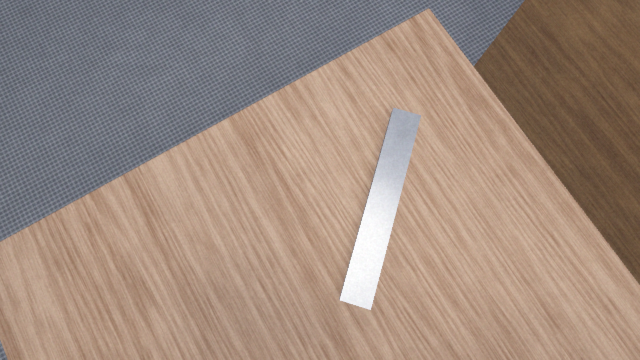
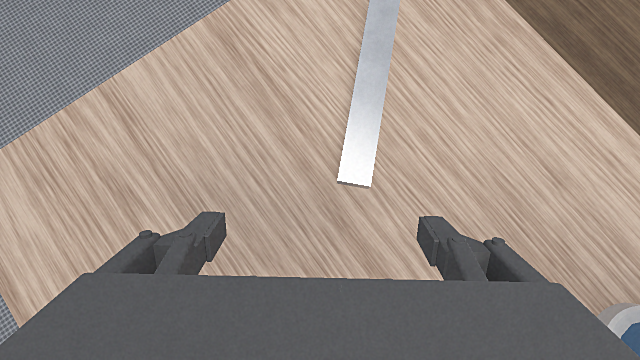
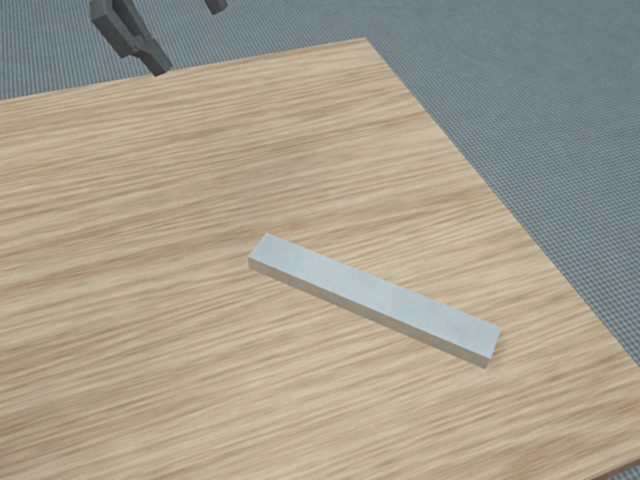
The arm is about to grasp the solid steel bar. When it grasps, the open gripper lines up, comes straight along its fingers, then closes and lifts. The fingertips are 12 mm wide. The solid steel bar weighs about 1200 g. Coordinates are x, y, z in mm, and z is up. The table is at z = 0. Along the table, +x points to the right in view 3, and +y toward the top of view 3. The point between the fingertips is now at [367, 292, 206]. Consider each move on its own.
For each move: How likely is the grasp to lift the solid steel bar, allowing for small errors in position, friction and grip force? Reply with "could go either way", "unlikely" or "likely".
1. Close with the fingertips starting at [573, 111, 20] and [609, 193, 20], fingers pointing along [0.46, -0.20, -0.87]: unlikely
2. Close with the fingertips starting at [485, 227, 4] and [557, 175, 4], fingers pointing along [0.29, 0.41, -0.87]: unlikely
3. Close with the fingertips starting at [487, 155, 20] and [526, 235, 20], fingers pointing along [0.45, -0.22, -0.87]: could go either way
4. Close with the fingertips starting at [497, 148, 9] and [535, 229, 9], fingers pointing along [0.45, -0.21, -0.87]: likely
